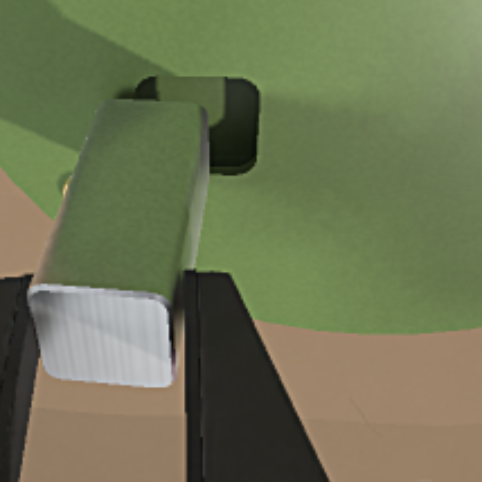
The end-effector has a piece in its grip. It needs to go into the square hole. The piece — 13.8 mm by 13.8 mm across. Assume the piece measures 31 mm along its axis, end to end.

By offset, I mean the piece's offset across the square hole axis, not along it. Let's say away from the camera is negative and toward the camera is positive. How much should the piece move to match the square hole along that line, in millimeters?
+1.1 mm
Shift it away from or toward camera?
Toward
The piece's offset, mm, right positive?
-5.2 mm
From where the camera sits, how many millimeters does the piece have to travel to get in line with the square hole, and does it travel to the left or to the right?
5.2 mm, to the right
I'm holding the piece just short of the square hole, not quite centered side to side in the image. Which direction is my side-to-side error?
Leftward.
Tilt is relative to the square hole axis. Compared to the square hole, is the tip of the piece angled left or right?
Right.
